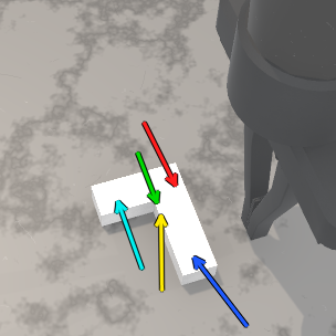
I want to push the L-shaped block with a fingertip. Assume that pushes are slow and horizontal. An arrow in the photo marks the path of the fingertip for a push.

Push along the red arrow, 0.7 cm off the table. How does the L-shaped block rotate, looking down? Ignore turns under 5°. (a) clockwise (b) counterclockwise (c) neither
a
